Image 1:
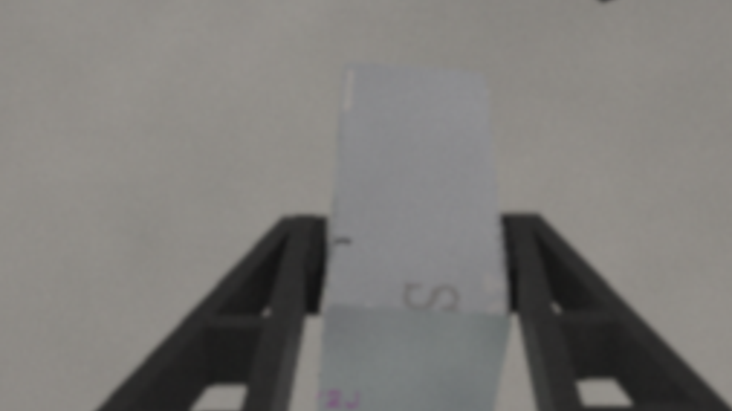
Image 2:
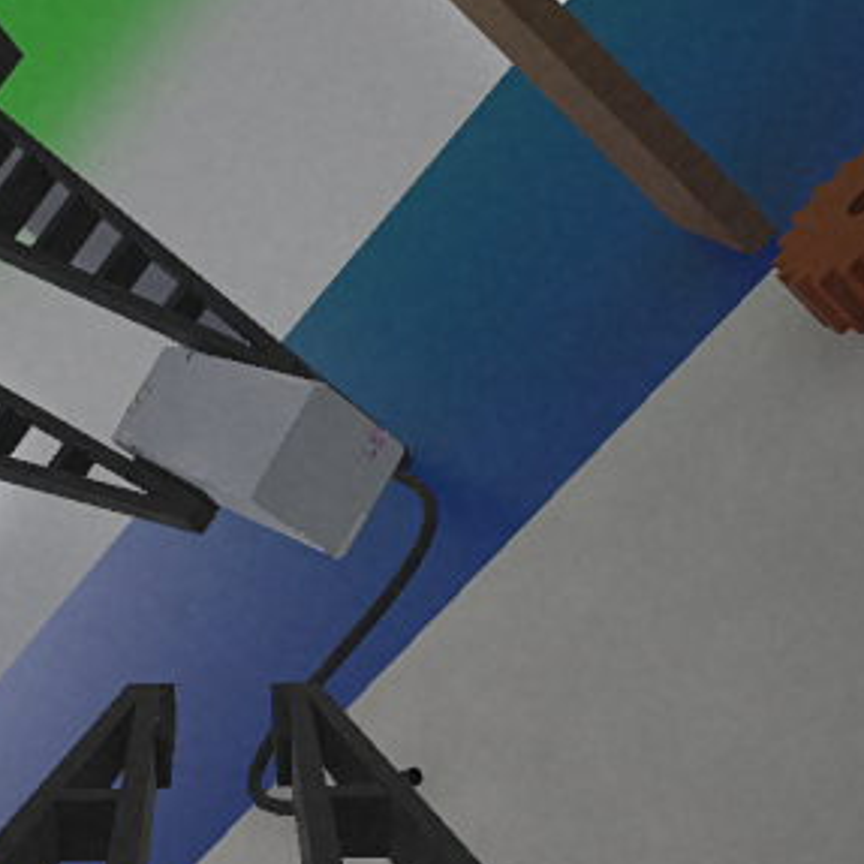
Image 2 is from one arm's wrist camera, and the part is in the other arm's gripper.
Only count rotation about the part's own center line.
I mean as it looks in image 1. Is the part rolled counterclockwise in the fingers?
No
